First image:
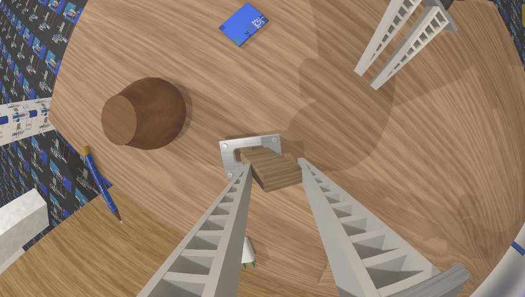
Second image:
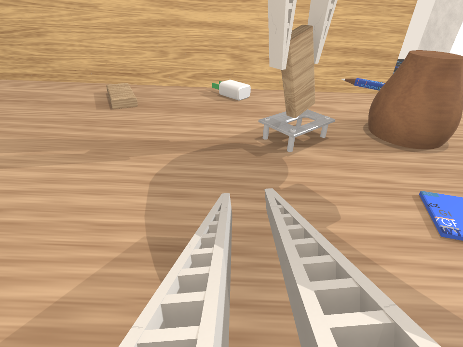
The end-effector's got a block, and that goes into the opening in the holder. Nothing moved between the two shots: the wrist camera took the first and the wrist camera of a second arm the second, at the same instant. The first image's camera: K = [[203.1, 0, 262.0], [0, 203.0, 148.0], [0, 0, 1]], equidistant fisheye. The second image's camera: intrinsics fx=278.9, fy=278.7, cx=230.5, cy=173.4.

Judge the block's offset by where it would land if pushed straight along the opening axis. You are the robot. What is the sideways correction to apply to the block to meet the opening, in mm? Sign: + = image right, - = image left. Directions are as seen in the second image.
+2.2 mm
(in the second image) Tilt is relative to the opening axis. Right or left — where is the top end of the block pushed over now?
It is pushed over to the left.
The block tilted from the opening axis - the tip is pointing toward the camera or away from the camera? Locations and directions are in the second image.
away
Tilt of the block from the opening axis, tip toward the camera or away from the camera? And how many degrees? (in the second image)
15 deg away
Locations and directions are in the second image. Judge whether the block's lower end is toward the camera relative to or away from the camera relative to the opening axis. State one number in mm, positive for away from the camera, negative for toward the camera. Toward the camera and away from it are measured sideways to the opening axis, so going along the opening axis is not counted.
-6.6
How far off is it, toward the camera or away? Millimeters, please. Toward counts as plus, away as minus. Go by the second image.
+6.6 mm
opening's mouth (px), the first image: [249, 154]
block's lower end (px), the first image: [255, 155]
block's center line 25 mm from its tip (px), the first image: [264, 163]
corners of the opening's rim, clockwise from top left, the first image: [233, 149], [263, 146], [265, 159], [235, 162]
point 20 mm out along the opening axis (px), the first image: [247, 160]
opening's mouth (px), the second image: [301, 120]
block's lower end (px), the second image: [300, 108]
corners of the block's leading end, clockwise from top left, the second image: [285, 115], [306, 99], [316, 102], [295, 118]
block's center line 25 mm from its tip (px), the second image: [298, 82]
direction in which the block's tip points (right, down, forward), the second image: [0.23, 0.69, 0.69]
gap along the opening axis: 12.7 mm
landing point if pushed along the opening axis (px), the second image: [298, 122]
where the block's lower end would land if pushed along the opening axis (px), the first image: [256, 151]
